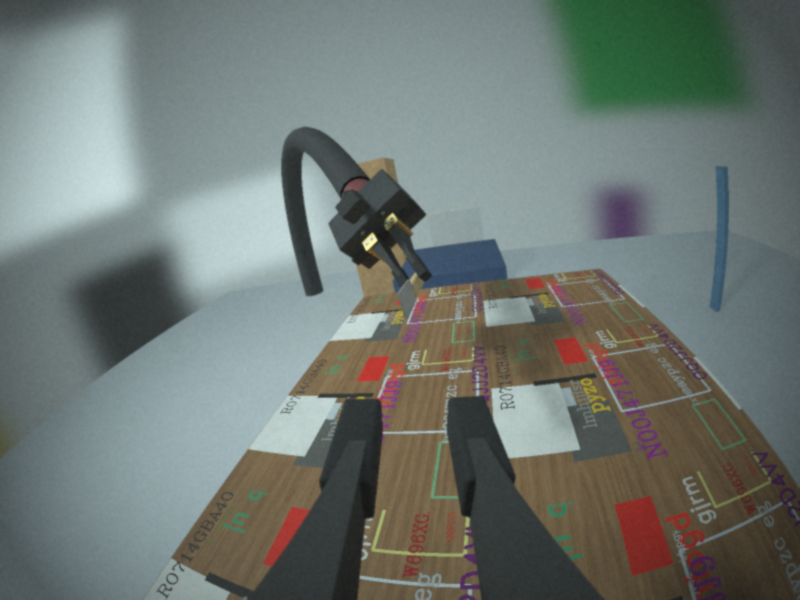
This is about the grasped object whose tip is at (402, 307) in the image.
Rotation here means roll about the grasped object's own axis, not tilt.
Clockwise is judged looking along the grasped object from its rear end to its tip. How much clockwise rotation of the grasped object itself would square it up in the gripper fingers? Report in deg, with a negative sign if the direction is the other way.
26

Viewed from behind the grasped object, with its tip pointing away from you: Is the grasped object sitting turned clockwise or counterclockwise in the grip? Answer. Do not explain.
Counterclockwise

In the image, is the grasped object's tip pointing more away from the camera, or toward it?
Toward

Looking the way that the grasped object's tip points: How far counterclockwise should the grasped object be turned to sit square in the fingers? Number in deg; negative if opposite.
-26

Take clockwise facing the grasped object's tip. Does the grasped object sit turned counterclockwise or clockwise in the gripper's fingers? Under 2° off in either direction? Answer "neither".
Clockwise
